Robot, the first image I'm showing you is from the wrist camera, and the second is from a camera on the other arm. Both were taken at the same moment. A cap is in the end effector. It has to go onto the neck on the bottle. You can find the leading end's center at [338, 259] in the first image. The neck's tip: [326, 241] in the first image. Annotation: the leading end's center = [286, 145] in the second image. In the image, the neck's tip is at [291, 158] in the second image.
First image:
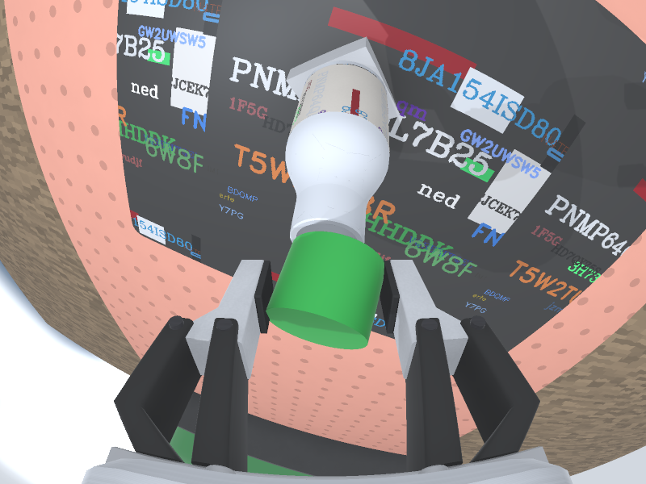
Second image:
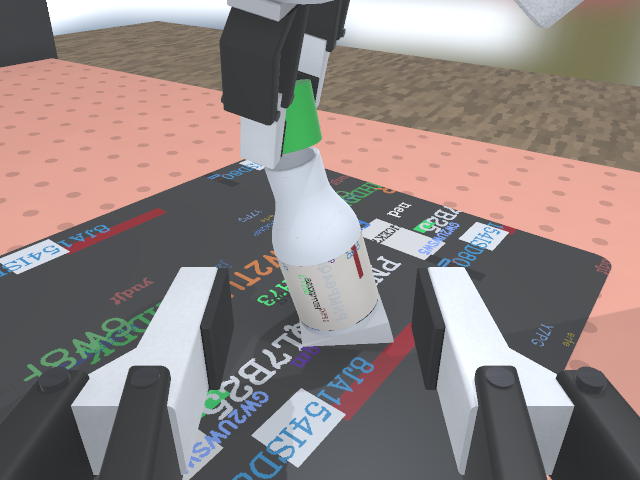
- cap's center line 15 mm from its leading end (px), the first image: [327, 294]
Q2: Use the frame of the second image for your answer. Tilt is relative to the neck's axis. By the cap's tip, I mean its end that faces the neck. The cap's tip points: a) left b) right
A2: a
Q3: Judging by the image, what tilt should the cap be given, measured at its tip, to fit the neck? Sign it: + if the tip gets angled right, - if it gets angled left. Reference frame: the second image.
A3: 5°
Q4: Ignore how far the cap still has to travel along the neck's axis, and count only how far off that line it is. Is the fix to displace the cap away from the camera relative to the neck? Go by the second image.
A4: Yes
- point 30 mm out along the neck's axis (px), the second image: [274, 105]
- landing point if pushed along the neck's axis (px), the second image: [292, 162]
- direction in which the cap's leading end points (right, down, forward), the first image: [0.28, -0.81, 0.52]
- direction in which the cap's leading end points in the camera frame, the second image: [0.20, 0.91, 0.36]
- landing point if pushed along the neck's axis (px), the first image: [340, 238]
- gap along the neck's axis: 0.97 cm
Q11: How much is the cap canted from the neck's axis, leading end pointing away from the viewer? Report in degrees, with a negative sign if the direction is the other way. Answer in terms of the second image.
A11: -9
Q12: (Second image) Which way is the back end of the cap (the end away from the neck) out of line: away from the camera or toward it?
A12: Away from the camera
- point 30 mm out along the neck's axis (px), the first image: [318, 310]
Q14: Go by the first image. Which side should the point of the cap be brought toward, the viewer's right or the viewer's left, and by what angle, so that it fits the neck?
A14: The viewer's left, 10°
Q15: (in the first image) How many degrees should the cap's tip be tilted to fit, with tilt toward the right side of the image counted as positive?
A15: -10°
